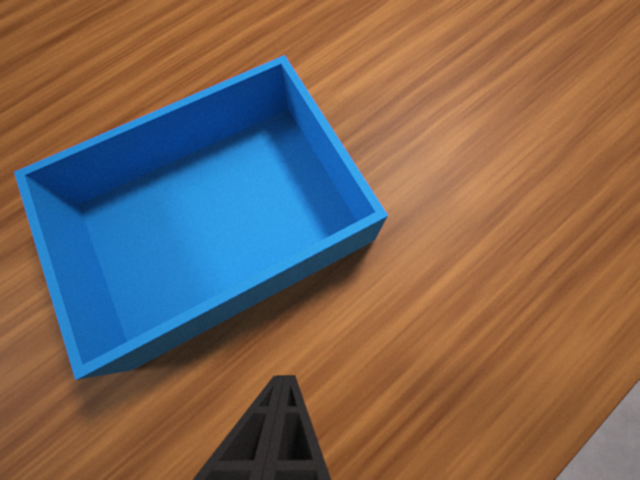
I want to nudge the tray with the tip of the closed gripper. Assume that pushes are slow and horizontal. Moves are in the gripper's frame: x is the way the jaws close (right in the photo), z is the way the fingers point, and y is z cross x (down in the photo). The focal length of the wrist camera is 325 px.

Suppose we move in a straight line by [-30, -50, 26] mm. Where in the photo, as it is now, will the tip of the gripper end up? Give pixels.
[219, 254]

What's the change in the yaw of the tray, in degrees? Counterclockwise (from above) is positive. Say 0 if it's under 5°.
0

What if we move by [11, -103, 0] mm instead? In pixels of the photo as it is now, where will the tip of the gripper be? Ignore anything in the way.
[307, 114]

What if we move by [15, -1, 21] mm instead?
[324, 360]
